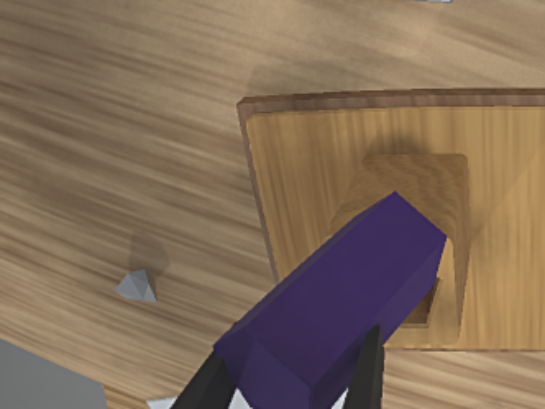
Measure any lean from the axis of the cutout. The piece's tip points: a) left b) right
b
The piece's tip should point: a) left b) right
a
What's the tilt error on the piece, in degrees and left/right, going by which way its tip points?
20° right
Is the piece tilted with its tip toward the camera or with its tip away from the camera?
It's tilted 8° with its tip toward the camera.
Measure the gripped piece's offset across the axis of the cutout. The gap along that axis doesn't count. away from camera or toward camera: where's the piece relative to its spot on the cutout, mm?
toward camera, 22.5 mm
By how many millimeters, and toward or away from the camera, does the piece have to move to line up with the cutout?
22.5 mm away from the camera.
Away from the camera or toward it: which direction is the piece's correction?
Away from the camera.
